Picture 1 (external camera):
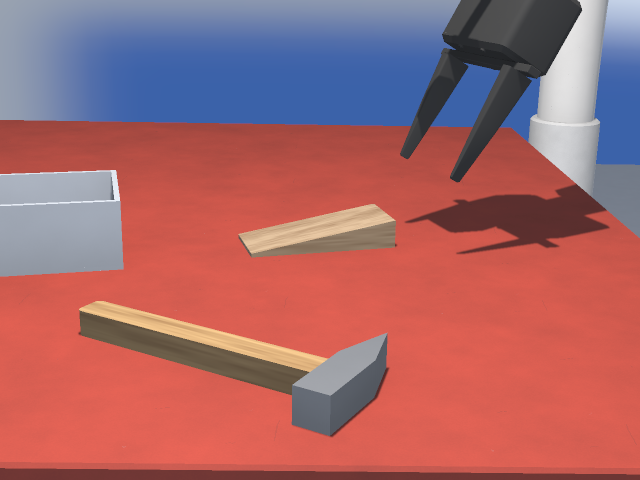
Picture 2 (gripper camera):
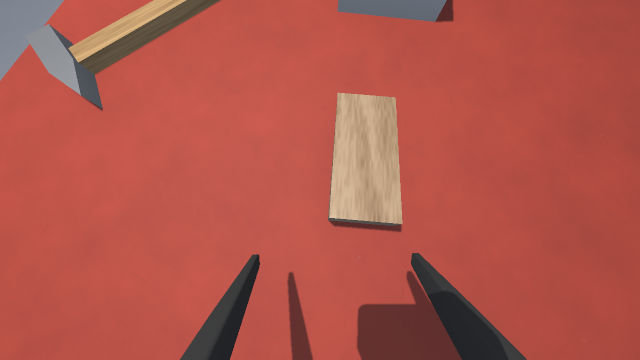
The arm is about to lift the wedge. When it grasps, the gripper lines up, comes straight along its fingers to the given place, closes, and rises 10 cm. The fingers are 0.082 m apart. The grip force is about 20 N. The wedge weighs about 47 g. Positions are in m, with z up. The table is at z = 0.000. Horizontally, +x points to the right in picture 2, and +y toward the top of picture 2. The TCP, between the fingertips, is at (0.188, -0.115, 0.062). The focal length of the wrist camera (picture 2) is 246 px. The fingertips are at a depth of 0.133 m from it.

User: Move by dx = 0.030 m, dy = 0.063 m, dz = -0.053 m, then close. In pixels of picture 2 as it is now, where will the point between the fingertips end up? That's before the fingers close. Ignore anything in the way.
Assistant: (366, 173)

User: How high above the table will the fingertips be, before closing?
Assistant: 0.009 m

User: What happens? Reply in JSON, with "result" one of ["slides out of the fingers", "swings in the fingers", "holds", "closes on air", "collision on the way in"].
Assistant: {"result": "holds"}

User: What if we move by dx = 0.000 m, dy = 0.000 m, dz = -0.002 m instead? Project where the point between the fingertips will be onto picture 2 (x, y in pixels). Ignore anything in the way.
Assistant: (335, 258)

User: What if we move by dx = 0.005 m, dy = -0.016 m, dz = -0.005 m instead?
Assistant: (344, 289)
